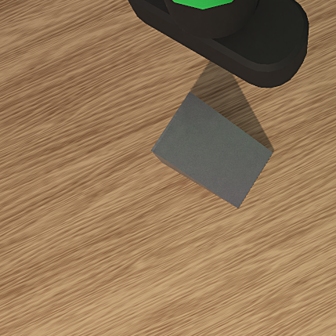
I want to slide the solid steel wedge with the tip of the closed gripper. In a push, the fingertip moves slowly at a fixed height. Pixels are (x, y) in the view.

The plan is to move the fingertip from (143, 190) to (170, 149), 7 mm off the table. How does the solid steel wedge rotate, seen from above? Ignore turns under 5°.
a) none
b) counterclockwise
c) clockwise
c
